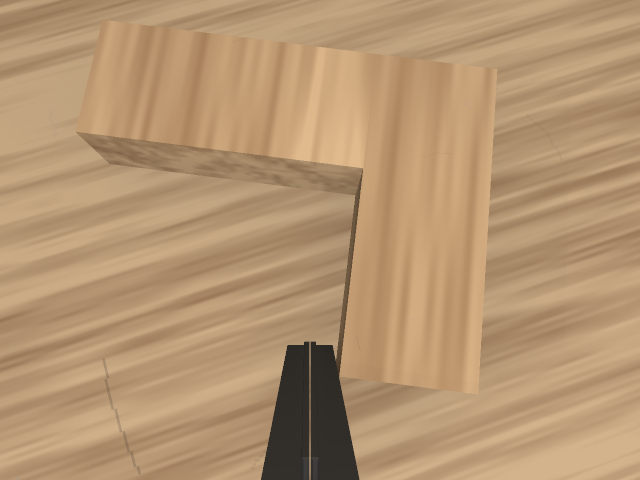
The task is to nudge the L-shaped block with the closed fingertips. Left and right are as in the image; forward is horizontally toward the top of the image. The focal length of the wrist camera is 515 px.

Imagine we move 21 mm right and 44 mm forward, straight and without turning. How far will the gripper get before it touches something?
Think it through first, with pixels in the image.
Path of the gripper's tip: [310, 362] to [395, 181]
Height above the table: 11 mm to 11 mm
After 1 mm, a finger hits the L-shaped block at [339, 376].
Answer: About 1 mm
